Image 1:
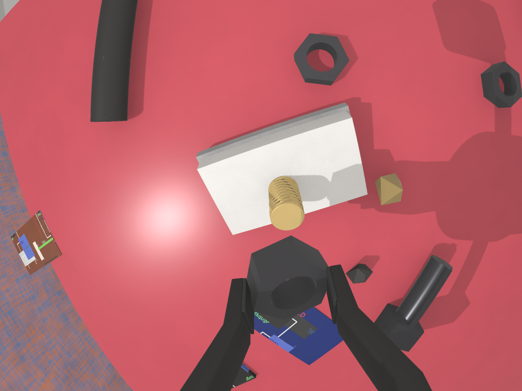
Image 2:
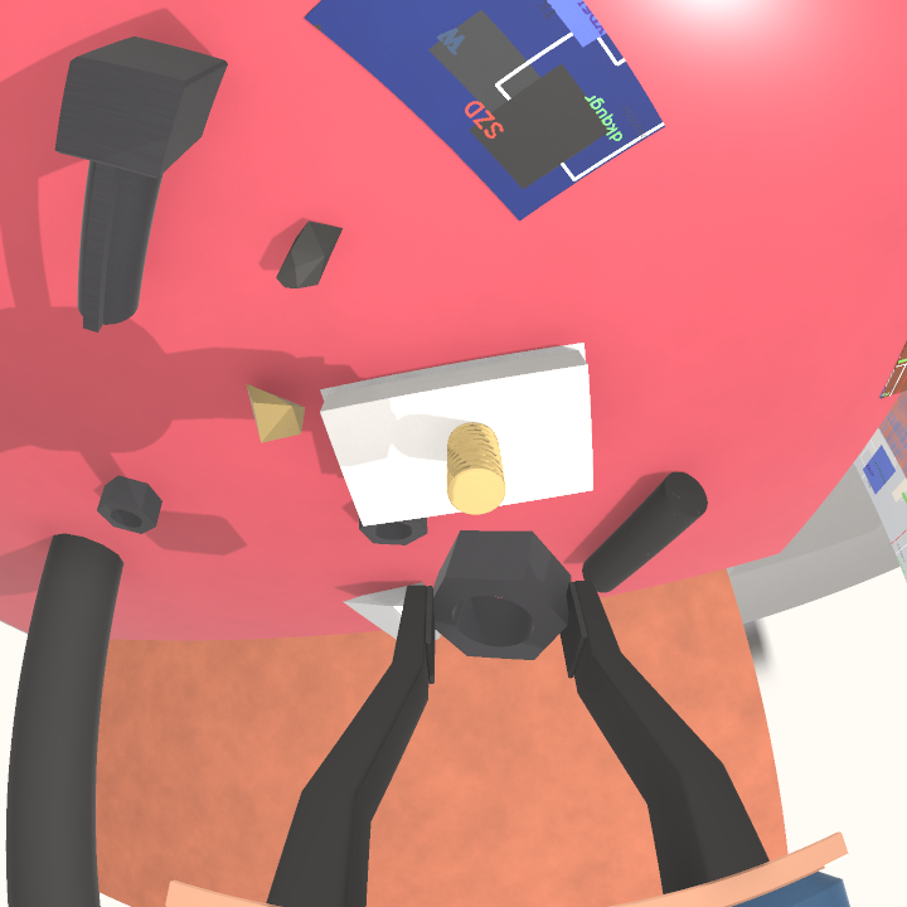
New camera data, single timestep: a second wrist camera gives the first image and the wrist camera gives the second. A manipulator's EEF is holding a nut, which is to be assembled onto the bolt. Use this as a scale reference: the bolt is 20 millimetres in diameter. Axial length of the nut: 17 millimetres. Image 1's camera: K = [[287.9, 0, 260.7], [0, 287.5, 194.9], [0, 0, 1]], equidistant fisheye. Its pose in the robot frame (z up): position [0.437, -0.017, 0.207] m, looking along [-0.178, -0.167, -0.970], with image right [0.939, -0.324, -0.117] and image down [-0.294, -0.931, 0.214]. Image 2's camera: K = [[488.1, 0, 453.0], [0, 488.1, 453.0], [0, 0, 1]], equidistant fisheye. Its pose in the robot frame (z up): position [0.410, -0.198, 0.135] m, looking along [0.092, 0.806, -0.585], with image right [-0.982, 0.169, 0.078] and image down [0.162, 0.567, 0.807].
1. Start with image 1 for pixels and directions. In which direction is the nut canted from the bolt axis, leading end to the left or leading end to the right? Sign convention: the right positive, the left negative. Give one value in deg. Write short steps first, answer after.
Leading end at (282, 266)
10 mm back along its center line: (288, 282)
If it were straight, that would be at (283, 283)
The difference has a component of 5.5 px to the right
At about 2.3 px/mm, that's 5.5 / 2.3 = 2.4 mm
Its back end leans asin(2.4 / 10) = 14° that way, so its leading end points to the left
Final answer: -14

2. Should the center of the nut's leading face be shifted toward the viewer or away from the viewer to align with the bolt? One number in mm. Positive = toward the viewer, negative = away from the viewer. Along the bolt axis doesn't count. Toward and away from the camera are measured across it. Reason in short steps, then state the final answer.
Image 1: leading end at (282, 266), bolt at (287, 217)
Image 2: leading end at (503, 574), bolt at (476, 493)
Let g be the gap along the axis, d the offset away from image 1's camera, and s the offset to the right in image 1
s ≈ -5.5 mm
In image 1 it looks 22.2 mm out along the axis: 0.61 g + 0.79 d + 0.02 s = 22.2
In image 2 it looks 22.5 mm out along the axis: 0.61 g - 0.79 d - 0.09 s = 22.5
Solving: g = 36.3 mm, d = 0.2 mm
Final answer: +0.2

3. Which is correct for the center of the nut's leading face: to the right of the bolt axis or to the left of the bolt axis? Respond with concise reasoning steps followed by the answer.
Leading end at (282, 266), bolt at (287, 217)
Gap along the axis ≈ 36.2 mm
Pushed straight on, it lands at (277, 219)
Its miss has a component of 9.9 px to the left
Scale that way ≈ 1.8 px/mm
Offset = 9.9 / 1.8 = 5.5 mm
Final answer: Left
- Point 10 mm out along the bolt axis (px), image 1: (289, 229)
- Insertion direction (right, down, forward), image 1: [-0.01, -0.54, 0.84]
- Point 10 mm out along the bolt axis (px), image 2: (478, 512)
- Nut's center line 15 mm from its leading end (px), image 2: (494, 616)
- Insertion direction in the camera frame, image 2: [-0.01, -0.54, 0.84]
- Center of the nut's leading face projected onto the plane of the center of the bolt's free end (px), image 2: (493, 493)
